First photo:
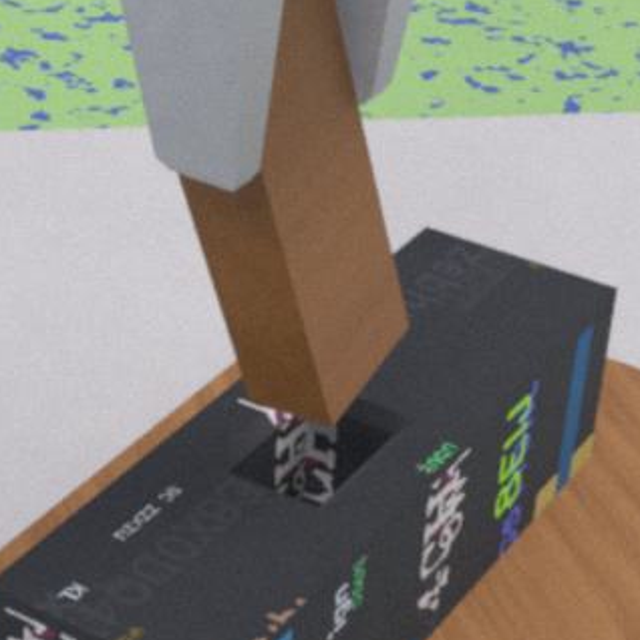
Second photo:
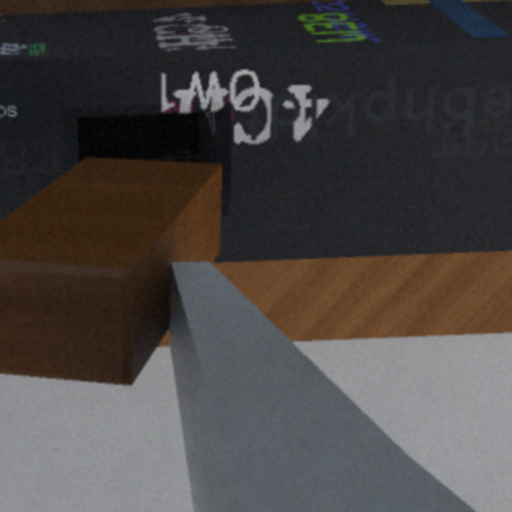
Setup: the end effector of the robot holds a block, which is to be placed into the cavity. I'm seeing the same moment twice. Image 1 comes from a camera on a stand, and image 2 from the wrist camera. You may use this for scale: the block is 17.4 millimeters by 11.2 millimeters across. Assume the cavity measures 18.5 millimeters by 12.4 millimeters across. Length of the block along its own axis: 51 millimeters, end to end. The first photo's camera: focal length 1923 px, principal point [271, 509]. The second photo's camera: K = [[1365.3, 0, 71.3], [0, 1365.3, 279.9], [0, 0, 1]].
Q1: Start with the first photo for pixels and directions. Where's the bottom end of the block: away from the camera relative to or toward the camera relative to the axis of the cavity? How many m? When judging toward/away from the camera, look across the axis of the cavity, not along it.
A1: toward, 0.0009 m
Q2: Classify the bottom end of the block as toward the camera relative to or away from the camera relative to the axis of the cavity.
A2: toward
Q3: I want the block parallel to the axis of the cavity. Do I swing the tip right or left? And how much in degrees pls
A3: left, 14°
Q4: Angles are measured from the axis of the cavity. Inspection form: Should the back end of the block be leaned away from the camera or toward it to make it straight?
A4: The back end should be leaned 10° away from the camera.
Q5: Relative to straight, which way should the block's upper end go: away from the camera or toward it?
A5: Its upper end should go away from the camera.
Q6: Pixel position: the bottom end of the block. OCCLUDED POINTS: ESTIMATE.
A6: [331, 369]
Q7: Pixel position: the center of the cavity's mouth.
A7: [313, 440]
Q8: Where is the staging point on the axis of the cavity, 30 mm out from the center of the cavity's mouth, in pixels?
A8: [325, 217]
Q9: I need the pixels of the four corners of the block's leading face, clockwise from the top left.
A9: [331, 315], [401, 333], [331, 425], [260, 404]
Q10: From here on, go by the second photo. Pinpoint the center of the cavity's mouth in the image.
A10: [148, 162]
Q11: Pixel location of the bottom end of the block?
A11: [154, 203]
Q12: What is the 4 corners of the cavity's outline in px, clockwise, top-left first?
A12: [77, 120], [217, 115], [217, 203], [80, 208]
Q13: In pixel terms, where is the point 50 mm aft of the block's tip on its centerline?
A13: [41, 320]
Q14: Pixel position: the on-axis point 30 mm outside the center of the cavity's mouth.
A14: [164, 245]
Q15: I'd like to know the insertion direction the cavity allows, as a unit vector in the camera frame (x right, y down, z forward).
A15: [-0.01, -0.39, 0.92]
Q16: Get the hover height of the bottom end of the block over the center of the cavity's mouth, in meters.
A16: 0.0109 m
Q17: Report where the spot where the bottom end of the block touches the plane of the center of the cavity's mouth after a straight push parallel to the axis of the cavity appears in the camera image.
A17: [148, 175]
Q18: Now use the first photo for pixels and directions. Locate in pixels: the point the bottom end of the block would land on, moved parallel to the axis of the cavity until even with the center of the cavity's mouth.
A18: [326, 445]
